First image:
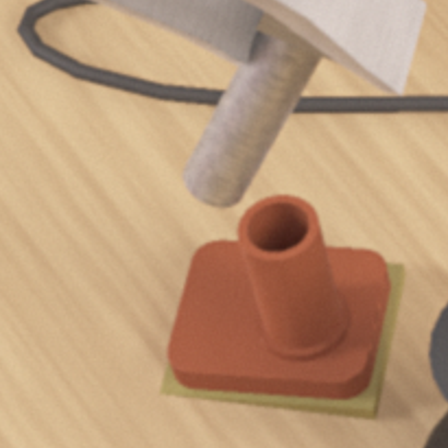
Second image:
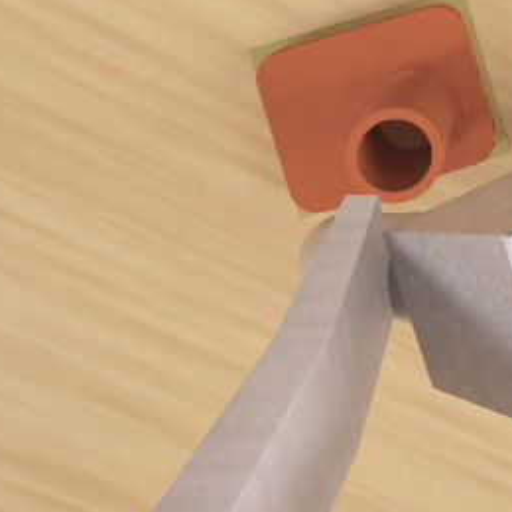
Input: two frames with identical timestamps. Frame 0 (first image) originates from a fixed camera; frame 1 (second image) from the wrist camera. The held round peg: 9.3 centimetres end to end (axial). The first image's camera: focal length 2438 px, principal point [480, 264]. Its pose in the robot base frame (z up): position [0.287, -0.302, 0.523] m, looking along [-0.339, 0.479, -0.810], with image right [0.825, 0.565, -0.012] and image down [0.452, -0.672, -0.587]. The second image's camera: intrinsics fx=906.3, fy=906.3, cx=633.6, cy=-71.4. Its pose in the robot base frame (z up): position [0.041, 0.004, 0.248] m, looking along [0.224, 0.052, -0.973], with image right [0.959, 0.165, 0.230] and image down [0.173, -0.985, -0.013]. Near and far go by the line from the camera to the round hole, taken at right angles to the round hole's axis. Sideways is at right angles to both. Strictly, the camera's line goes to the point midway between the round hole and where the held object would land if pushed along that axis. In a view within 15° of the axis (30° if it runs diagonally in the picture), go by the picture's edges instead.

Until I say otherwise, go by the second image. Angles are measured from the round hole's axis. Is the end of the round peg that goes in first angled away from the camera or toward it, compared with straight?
away
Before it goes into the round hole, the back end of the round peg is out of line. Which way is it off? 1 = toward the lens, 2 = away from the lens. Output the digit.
1
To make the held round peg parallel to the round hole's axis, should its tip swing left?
no
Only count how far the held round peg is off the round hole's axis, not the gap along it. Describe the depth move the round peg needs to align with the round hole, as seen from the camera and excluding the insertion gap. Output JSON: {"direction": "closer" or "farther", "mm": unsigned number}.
{"direction": "closer", "mm": 13.3}
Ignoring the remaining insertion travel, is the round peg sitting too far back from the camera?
Yes.
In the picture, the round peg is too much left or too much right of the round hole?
Too much left
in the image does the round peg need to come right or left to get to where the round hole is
right
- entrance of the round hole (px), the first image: [278, 227]
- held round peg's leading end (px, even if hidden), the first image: [210, 187]
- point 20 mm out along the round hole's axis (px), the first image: [264, 175]
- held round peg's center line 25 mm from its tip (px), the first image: [248, 119]
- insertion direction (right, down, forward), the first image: [0.10, 0.59, 0.80]
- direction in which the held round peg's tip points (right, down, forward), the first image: [-0.42, 0.59, 0.69]
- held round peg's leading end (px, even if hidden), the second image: [338, 258]
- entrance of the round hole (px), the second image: [394, 155]
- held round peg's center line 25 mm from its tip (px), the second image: [385, 263]
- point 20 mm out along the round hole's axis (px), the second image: [382, 183]
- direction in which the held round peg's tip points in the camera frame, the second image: [-0.55, 0.26, 0.79]
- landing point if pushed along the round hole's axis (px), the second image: [360, 211]
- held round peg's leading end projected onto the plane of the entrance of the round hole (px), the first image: [231, 254]
